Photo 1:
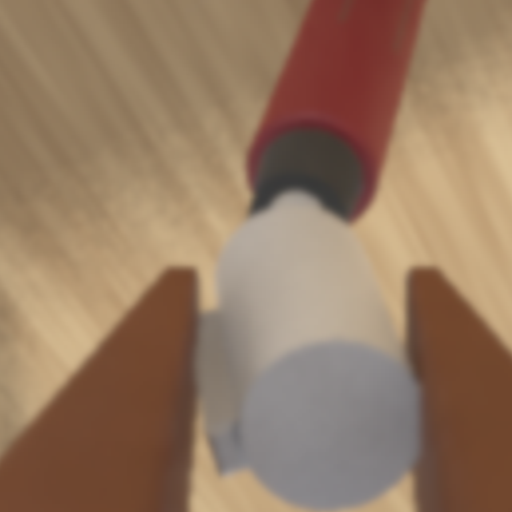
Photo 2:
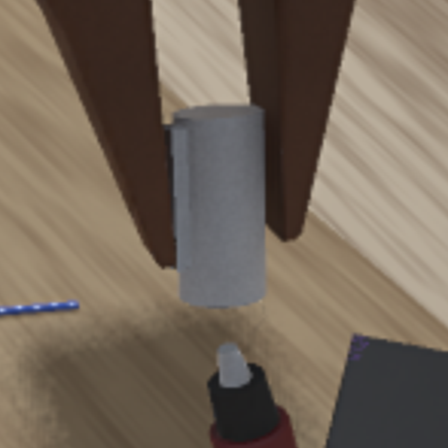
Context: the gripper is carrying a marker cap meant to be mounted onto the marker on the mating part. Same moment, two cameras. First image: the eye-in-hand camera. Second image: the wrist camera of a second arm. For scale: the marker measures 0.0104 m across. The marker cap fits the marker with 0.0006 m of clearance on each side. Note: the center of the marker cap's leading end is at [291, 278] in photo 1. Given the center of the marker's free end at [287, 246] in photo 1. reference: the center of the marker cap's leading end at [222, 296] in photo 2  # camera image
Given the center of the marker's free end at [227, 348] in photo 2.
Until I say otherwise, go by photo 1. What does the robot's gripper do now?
Tilt the marker cap's rear end 12° left and 12° away from the camera, pivoting on its leading end. Shift the marker cap 1.3 mm left and 1.9 mm away from the camera. Then guide it straight on.
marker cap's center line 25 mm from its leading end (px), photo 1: [326, 403]
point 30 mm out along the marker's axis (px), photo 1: [225, 431]
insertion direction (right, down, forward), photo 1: [0.17, -0.39, 0.91]
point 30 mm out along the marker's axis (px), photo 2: [179, 179]
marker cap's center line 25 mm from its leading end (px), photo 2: [218, 136]
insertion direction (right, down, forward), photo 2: [0.31, 0.82, 0.48]
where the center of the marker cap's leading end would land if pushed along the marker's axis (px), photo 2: [234, 340]
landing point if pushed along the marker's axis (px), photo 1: [306, 233]

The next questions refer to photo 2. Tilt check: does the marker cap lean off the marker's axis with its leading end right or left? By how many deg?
left, 13°
